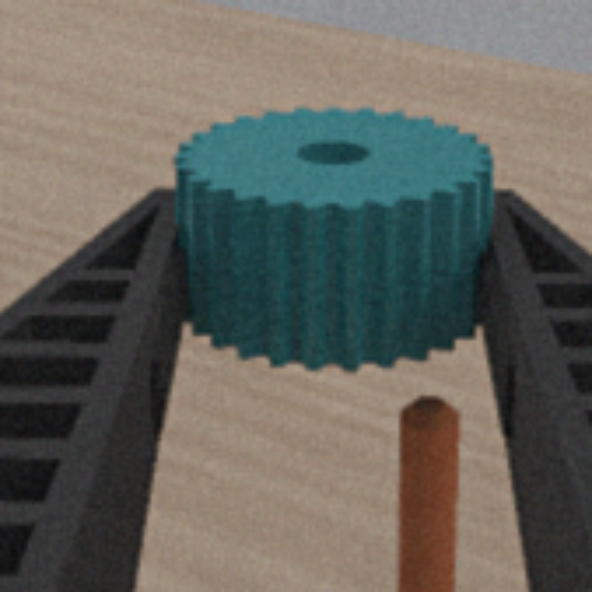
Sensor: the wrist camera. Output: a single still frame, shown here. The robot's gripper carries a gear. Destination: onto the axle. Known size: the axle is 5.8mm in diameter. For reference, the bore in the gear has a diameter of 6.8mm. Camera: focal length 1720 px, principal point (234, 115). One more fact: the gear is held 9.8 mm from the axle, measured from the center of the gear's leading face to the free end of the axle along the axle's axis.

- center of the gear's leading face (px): (333, 304)
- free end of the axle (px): (430, 403)
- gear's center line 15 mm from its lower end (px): (333, 154)
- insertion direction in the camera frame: [0.02, 0.93, 0.36]
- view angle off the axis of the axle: 60°
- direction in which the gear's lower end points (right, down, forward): [0.01, 0.95, 0.30]
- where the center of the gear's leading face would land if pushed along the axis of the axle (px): (333, 394)
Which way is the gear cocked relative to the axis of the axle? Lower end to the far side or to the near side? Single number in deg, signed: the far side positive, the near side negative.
-4
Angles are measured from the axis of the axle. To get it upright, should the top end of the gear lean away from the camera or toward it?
toward
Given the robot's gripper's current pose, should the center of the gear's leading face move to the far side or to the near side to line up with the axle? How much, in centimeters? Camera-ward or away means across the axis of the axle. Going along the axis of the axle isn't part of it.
near side, 0.1 cm
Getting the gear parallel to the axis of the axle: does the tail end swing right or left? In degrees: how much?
0°
